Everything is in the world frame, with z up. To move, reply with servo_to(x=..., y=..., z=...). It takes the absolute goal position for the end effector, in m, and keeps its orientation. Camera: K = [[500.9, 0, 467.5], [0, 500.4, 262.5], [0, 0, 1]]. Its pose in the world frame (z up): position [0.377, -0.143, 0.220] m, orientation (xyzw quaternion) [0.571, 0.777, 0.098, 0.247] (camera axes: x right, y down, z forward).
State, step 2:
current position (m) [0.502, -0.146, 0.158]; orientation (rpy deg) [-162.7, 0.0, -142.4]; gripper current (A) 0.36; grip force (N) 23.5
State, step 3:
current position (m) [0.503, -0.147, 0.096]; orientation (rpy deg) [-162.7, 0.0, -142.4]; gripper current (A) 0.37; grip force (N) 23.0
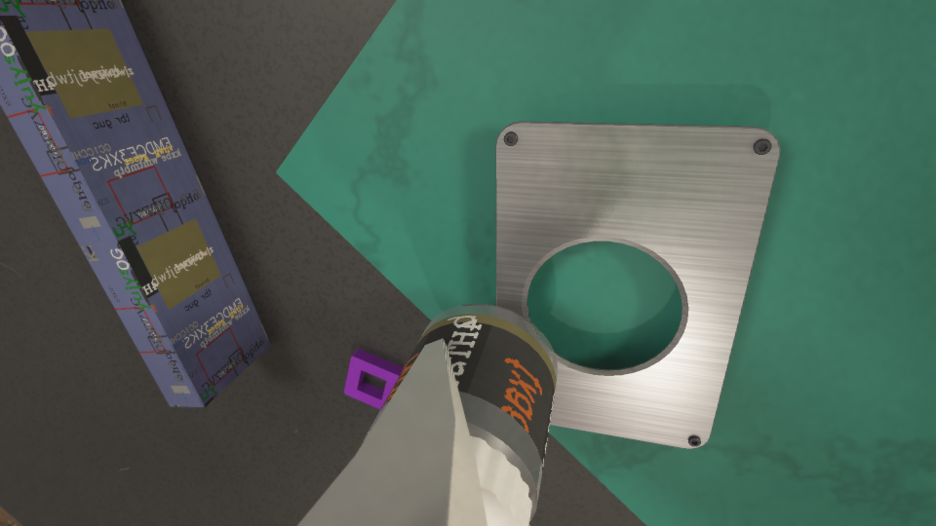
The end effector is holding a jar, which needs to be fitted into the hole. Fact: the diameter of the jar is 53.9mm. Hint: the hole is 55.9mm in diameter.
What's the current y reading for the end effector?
-0.147 m

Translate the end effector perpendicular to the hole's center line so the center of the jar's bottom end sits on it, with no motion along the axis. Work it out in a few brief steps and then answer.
Now at [0.503, -0.147, 0.096]
Move by [-0.030, 0.034, 0.000]
x: 0.503 - 0.030 = 0.473
y: -0.147 + 0.034 = -0.113
z: 0.096 + 0.000 = 0.096
So: servo_to(x=0.473, y=-0.113, z=0.096)

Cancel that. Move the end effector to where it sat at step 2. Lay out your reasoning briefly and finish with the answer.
Now at [0.503, -0.147, 0.096]
Move by [-0.001, 0.001, 0.062]
x: 0.503 - 0.001 = 0.502
y: -0.147 + 0.001 = -0.146
z: 0.096 + 0.062 = 0.158
So: servo_to(x=0.502, y=-0.146, z=0.158)

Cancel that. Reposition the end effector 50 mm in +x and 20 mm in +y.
servo_to(x=0.553, y=-0.127, z=0.096)
